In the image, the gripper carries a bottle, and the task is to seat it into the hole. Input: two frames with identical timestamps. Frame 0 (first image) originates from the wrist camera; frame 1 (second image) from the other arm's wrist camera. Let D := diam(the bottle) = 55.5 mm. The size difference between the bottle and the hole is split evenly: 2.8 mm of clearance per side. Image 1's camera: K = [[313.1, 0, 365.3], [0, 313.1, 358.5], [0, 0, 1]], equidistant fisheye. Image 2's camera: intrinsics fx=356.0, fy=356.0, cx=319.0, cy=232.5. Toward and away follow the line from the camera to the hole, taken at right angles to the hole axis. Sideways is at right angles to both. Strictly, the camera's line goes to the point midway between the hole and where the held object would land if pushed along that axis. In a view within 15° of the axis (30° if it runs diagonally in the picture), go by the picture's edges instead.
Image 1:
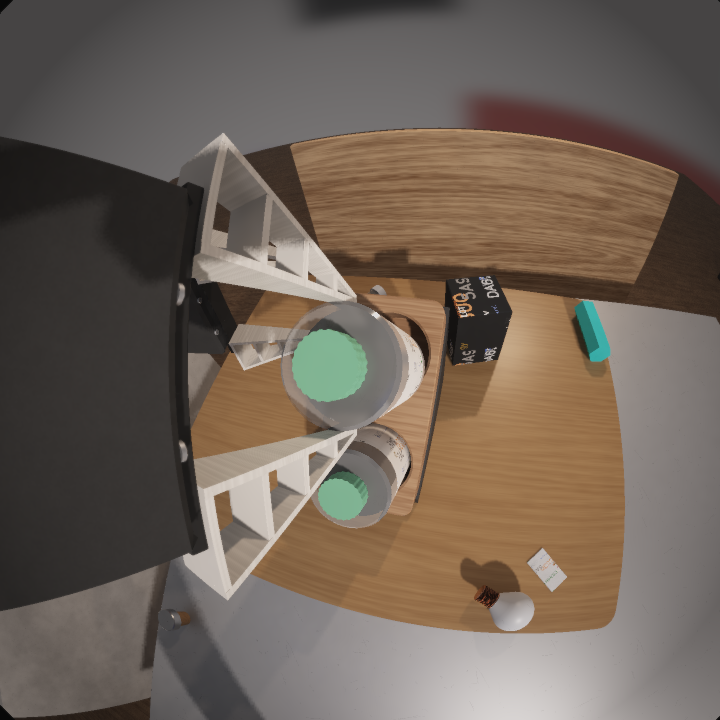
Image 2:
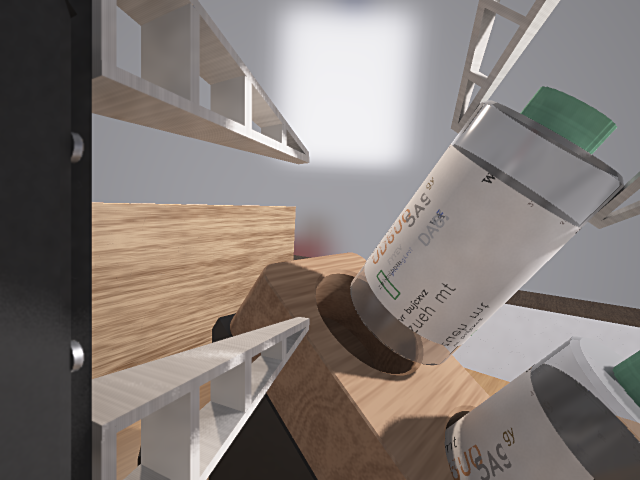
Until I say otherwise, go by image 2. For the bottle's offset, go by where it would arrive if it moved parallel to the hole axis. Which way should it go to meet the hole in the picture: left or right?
Left
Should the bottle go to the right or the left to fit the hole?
It should go to the left.
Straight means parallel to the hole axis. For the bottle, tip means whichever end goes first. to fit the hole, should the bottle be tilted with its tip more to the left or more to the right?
left
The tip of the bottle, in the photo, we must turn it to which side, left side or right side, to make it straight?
left
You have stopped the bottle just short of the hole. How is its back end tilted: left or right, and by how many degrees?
Left, 3°
